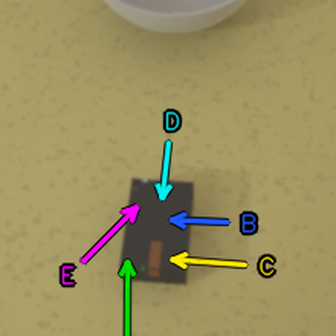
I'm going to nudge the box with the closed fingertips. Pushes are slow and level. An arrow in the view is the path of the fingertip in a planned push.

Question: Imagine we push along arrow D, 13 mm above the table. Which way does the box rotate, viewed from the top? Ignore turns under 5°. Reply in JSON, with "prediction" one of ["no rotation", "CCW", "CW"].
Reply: {"prediction": "no rotation"}
